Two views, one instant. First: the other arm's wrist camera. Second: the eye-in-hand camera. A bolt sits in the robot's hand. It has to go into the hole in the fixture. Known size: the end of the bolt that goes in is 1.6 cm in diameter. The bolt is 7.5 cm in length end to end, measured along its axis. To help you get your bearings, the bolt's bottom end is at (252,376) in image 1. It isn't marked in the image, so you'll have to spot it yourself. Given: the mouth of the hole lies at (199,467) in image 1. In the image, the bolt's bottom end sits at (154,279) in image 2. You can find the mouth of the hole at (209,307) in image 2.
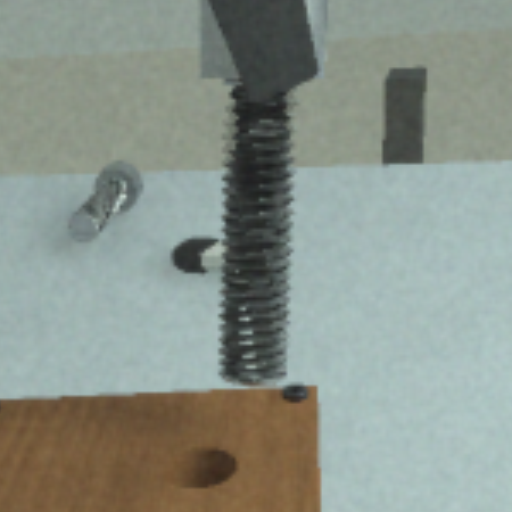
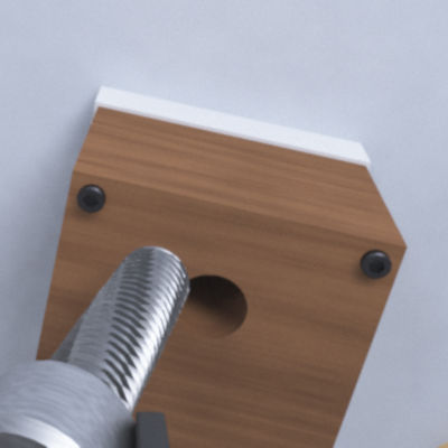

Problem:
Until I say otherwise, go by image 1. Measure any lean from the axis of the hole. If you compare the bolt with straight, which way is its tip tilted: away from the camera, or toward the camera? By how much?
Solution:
Toward the camera, 11 degrees
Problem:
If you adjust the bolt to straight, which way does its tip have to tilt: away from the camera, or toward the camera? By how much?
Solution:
Away from the camera, 11 degrees
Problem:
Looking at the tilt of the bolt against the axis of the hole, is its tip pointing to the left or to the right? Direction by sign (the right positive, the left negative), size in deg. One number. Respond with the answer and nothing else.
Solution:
-6
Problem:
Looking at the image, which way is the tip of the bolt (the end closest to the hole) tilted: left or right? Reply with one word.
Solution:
left
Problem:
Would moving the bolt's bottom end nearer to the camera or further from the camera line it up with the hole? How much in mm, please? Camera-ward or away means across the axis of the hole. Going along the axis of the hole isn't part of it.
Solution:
14 mm nearer
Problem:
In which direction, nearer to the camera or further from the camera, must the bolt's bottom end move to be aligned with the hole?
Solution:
Nearer
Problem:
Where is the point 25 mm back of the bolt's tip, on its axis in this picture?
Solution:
(256,261)
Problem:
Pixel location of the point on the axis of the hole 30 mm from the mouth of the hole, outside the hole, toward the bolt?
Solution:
(184,343)
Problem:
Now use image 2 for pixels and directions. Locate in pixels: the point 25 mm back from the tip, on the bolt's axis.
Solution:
(123,331)
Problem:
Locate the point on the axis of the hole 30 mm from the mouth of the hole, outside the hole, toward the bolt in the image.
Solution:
(211,389)
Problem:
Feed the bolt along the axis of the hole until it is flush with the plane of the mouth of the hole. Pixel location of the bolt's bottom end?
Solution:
(157,247)
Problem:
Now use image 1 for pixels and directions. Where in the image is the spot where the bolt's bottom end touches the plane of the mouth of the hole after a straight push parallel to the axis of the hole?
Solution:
(256,432)
